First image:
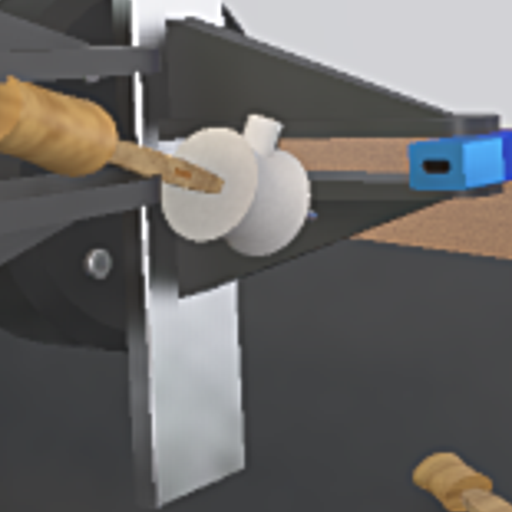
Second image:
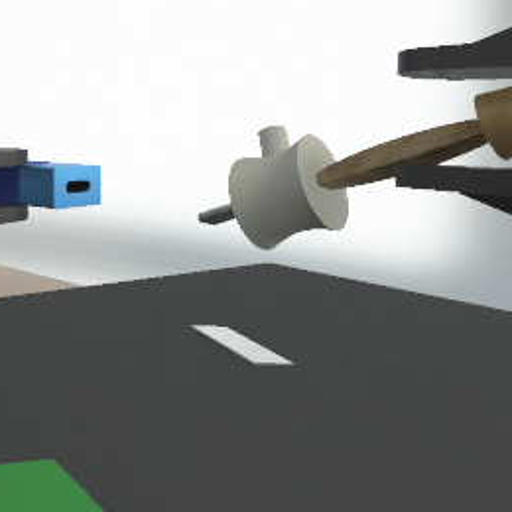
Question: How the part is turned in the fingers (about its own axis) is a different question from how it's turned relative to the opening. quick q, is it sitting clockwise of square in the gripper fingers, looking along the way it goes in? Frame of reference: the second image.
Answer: yes
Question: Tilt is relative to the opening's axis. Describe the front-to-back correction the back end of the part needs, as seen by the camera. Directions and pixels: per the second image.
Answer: Leaning toward the camera
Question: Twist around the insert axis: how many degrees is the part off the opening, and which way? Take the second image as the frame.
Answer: 12°, clockwise
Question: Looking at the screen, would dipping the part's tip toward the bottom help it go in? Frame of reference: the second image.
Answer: No
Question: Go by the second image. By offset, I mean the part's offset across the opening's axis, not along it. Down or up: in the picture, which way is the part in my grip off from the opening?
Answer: down
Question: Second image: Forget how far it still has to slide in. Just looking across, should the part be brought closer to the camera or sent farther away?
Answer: closer
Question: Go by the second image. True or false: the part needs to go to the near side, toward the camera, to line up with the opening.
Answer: True
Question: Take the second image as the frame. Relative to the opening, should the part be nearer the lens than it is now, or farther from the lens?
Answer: Nearer
